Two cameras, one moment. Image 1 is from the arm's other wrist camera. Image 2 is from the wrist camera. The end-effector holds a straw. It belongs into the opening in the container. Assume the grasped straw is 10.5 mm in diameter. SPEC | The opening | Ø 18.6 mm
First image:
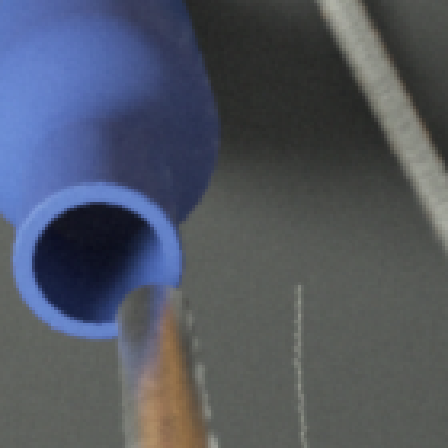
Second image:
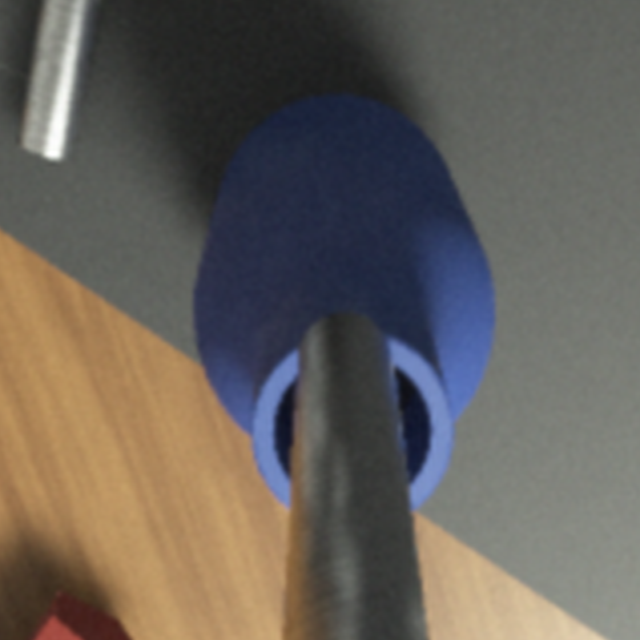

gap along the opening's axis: 5.4 mm
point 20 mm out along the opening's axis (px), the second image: (356, 486)
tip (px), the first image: (155, 318)
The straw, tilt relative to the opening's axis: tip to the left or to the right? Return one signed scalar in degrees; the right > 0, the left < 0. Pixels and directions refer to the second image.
+0.4
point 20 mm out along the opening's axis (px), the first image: (101, 324)
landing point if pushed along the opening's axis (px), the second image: (344, 349)
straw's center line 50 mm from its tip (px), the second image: (350, 503)
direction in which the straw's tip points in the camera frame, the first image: [-0.15, -0.41, 0.90]
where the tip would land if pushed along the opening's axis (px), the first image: (153, 302)
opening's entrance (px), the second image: (352, 433)
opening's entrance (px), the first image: (99, 264)
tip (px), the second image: (345, 361)
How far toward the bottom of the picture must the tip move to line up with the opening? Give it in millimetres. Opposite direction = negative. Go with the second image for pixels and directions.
+9.6
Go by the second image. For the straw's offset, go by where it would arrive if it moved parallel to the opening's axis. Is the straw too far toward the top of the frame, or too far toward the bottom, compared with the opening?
Too far toward the top
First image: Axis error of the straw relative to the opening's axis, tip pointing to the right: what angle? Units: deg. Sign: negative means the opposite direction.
-0.3
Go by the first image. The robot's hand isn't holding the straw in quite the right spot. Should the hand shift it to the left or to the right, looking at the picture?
It should shift it to the left.
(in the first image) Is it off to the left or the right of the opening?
right
